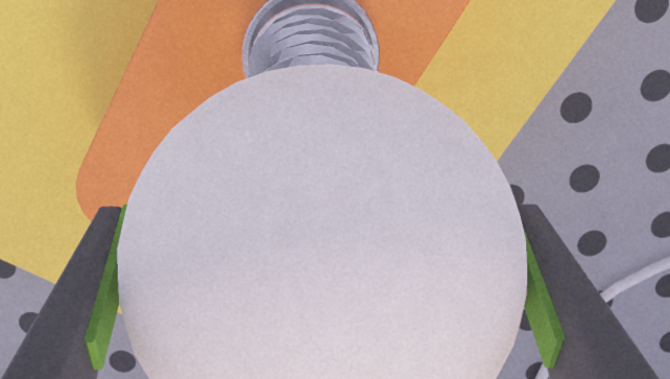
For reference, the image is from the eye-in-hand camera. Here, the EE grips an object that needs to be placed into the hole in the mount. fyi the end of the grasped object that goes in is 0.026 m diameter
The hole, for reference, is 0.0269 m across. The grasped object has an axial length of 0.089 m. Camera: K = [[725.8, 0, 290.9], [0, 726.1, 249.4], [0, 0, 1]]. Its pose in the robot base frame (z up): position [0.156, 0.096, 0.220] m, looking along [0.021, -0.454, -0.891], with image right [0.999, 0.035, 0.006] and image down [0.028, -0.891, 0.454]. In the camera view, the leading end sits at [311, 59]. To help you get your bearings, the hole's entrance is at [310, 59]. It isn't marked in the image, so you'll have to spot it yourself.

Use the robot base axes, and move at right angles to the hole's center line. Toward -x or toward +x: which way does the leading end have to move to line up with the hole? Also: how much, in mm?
0.1 mm +x

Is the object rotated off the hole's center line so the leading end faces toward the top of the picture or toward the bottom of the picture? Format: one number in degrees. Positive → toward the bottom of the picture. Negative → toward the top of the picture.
-18

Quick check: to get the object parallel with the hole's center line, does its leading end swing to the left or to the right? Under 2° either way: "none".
none

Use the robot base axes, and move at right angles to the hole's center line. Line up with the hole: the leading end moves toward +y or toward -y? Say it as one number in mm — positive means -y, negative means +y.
+1.1

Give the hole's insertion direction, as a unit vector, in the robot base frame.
[0.00, 0.00, -1.00]

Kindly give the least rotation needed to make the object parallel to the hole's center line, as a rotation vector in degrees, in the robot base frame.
[-18, 0, 0]

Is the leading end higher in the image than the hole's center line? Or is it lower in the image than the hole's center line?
higher

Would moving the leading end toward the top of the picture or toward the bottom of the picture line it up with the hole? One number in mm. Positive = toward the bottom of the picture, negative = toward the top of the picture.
+1.1

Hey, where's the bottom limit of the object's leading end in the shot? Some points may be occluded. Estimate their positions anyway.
[310, 107]

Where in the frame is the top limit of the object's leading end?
[312, 5]

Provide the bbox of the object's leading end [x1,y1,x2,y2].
[254, 5, 368, 107]

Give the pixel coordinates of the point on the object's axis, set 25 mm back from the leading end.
[314, 130]

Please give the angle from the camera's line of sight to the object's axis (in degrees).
30

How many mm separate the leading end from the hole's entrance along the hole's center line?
Hard to tell from nearly end-on: probably 0 to 12 mm. A look from the side would settle it.

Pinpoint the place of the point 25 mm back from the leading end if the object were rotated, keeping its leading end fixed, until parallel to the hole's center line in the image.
[315, 90]

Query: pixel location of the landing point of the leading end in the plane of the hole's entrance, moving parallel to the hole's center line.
[310, 53]

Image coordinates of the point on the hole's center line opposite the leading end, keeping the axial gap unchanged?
[311, 65]
